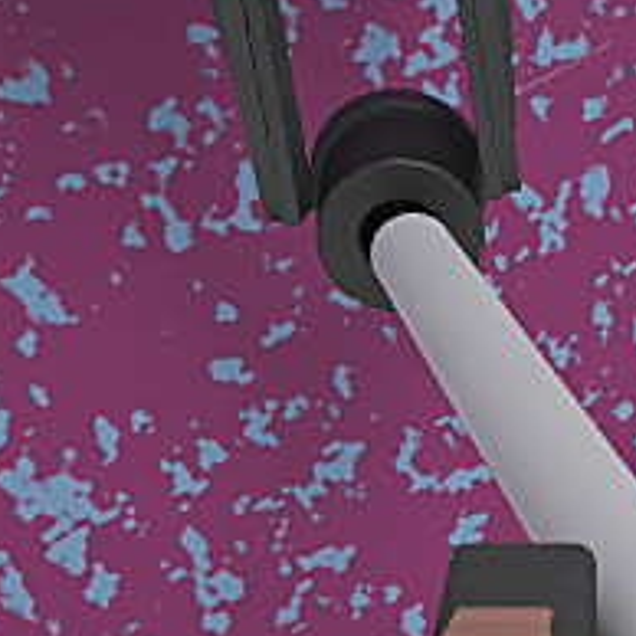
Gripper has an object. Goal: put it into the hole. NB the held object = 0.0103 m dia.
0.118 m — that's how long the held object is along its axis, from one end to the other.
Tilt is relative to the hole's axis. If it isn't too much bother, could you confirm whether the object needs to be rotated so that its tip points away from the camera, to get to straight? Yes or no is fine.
No
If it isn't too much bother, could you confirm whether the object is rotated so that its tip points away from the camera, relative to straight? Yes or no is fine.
Yes
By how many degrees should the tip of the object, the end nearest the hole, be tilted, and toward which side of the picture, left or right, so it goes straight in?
11° to the right
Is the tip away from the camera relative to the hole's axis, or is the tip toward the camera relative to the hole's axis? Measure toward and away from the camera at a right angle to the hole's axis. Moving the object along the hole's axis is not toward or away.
toward
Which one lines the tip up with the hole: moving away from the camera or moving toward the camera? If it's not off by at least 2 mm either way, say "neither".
neither
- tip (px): (412, 253)
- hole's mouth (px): (401, 239)
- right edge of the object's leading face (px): (452, 249)
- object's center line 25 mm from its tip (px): (457, 320)
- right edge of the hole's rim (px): (443, 238)
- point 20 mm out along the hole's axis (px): (403, 307)
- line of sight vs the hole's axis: 24°
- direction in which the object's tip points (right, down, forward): [-0.37, -0.38, 0.85]
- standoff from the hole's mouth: 7 mm
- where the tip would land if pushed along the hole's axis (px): (411, 231)
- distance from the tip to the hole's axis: 2 mm
